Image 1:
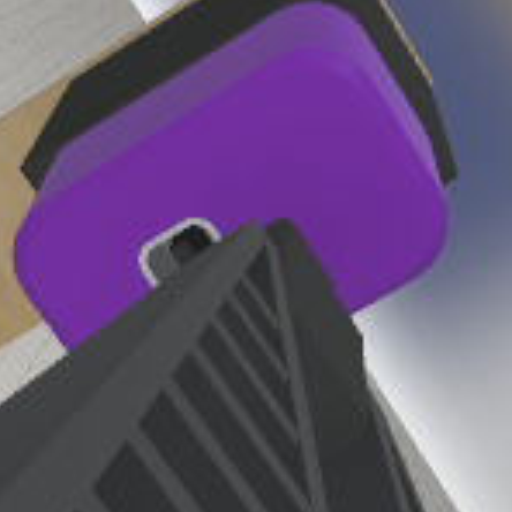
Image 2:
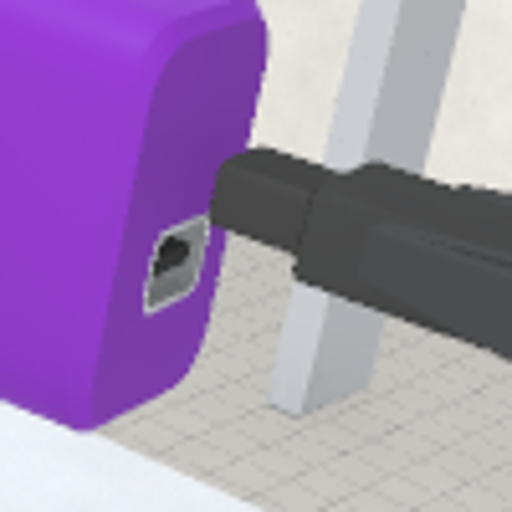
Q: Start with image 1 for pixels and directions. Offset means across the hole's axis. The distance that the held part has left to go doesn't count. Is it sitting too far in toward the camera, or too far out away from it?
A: Too far in toward the camera
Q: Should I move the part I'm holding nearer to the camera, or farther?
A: I should move it farther.
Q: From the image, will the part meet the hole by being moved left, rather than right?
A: Yes
